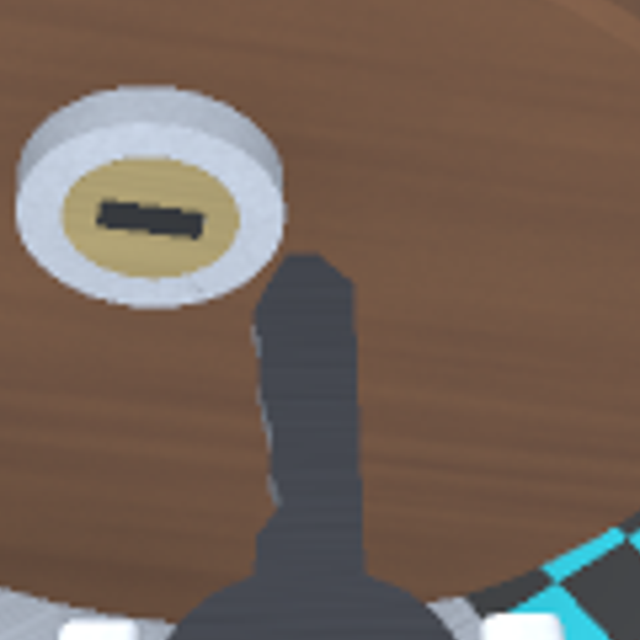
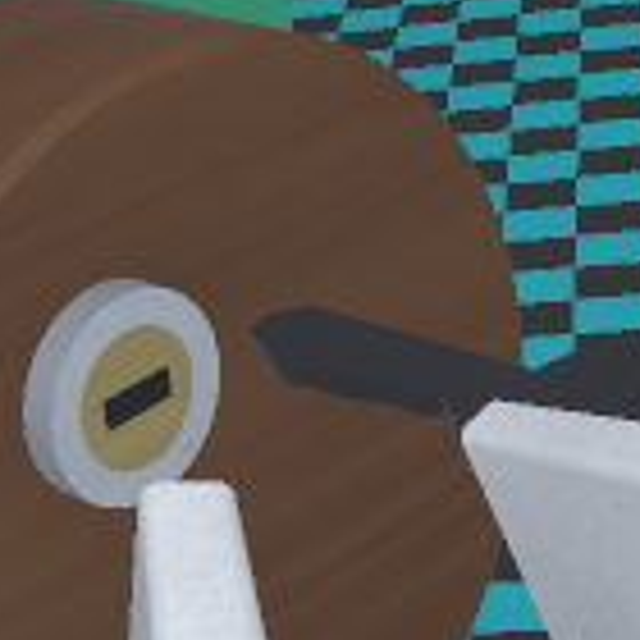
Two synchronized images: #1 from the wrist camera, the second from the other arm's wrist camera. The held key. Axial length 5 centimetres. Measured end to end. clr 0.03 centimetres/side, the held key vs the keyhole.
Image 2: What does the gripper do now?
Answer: Roll the held key 12° clockwise, as seen from its back end. Move the held key 9.0 mm down in the image and 7.1 mm towards the camera. Then slide it straight in.
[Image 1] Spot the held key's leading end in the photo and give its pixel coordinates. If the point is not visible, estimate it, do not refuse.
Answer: (302, 265)
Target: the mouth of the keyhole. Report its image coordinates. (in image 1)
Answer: (150, 219)
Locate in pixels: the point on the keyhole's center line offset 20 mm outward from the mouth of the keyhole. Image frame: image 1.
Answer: (144, 427)
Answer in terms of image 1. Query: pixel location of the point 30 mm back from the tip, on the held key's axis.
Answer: (309, 600)
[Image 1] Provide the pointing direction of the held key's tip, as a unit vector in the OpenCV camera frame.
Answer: [-0.02, -0.83, 0.56]
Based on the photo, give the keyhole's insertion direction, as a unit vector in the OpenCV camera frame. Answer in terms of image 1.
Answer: [-0.02, -0.83, 0.56]
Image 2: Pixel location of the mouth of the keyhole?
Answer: (137, 398)
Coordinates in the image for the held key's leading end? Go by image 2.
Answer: (262, 333)
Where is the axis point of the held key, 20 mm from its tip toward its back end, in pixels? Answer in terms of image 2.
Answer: (431, 385)
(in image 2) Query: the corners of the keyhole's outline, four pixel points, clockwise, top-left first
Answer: (101, 402), (167, 364), (172, 395), (107, 432)
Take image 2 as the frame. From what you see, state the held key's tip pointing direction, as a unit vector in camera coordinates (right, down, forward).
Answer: [-0.63, -0.24, 0.74]
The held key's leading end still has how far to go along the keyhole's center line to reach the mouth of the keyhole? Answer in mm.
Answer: 5.4 mm
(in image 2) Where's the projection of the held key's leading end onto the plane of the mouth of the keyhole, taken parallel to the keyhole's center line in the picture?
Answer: (220, 320)
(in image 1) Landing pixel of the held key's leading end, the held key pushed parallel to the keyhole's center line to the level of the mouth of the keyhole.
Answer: (301, 212)
